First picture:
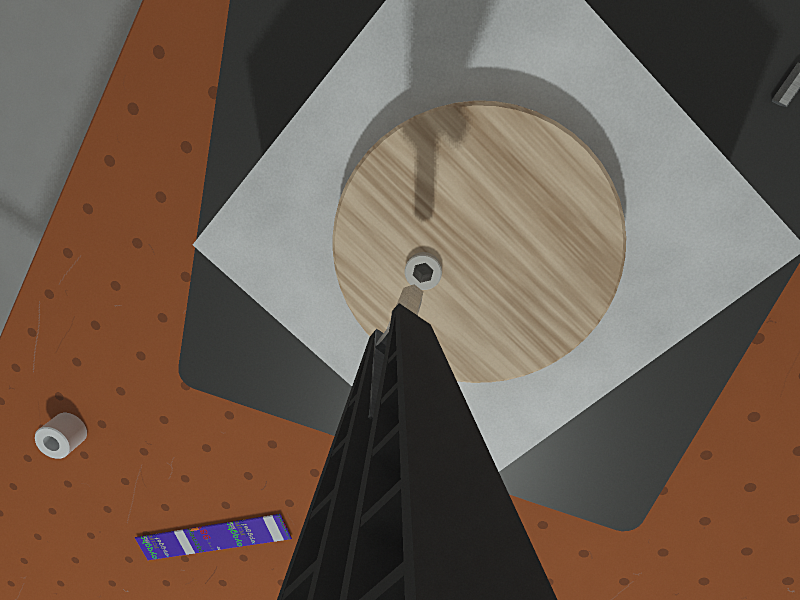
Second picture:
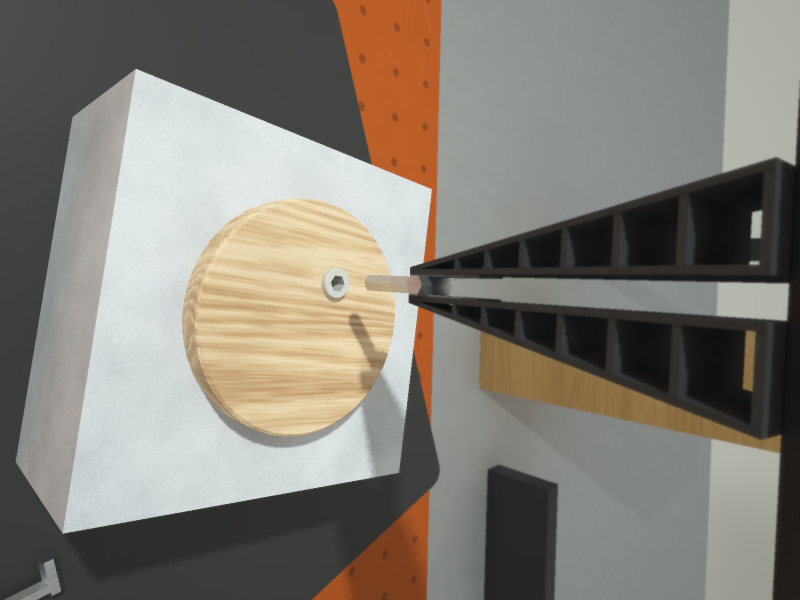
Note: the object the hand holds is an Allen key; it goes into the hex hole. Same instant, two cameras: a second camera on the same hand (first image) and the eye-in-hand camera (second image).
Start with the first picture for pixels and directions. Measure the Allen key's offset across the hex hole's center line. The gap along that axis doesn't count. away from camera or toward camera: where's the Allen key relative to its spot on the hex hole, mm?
away from camera, 1 mm
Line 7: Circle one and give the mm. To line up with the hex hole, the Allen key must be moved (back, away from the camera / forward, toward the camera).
Forward, toward the camera, 1 mm
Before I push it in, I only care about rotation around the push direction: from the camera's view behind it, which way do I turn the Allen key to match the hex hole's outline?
Clockwise
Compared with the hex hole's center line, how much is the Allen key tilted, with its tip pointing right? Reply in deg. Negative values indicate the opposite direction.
0
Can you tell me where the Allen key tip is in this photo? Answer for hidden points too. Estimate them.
[412, 294]
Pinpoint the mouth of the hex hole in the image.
[422, 272]
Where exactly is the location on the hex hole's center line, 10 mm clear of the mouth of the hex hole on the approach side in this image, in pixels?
[419, 281]
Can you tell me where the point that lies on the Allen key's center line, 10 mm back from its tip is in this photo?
[408, 305]
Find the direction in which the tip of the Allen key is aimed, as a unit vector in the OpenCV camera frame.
[0.14, -0.35, 0.92]
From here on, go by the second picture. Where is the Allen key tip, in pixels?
[370, 282]
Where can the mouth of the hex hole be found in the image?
[337, 283]
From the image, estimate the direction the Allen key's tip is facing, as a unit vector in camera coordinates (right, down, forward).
[-0.71, -0.04, 0.71]
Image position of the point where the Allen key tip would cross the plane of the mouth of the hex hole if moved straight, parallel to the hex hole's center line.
[338, 281]
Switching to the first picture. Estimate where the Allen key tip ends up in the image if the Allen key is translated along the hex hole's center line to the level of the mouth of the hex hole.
[420, 274]
